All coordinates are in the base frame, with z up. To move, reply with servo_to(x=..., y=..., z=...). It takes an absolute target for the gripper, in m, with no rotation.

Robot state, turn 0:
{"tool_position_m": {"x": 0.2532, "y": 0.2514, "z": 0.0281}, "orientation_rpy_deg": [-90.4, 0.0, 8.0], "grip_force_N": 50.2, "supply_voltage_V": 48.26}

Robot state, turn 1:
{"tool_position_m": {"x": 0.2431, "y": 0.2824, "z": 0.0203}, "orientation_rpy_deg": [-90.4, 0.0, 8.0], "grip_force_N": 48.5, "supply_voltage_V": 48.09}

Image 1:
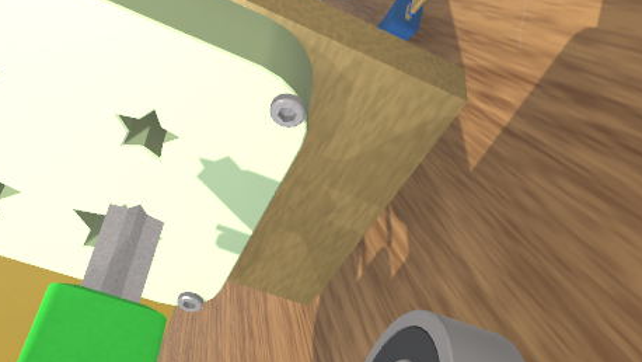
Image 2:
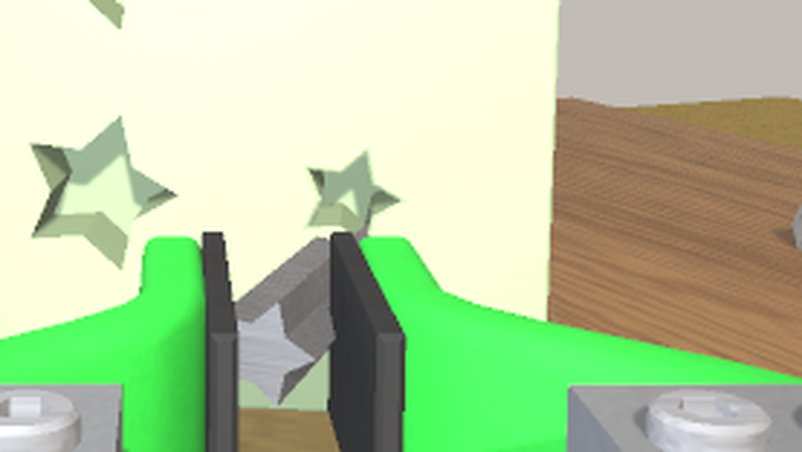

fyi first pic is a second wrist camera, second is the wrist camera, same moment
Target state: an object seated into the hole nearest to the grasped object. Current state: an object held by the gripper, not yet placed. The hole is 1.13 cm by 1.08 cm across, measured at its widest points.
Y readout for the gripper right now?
0.2824 m
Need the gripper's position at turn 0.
{"x": 0.2532, "y": 0.2514, "z": 0.0281}
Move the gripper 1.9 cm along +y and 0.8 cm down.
servo_to(x=0.2431, y=0.3014, z=0.0123)
